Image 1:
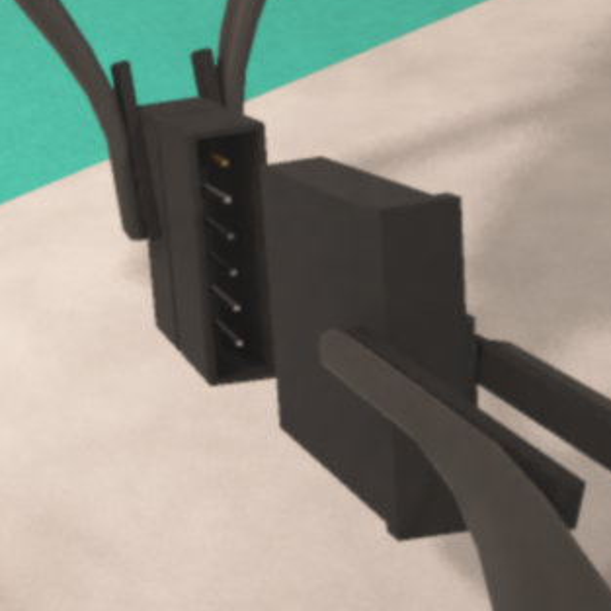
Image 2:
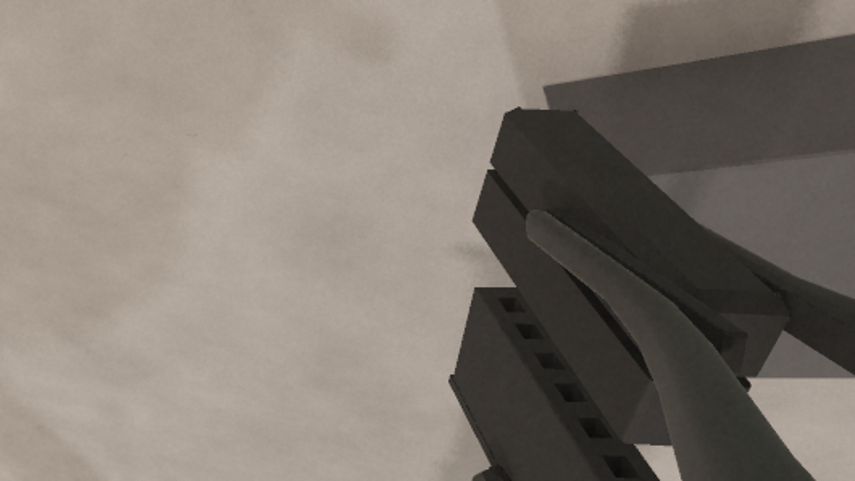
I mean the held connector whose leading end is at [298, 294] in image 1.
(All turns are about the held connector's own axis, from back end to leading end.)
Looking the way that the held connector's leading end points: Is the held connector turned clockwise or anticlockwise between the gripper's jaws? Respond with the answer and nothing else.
anticlockwise

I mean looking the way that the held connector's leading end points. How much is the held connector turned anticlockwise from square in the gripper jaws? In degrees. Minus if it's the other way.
11

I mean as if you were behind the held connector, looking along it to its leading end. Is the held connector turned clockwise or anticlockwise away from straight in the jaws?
anticlockwise
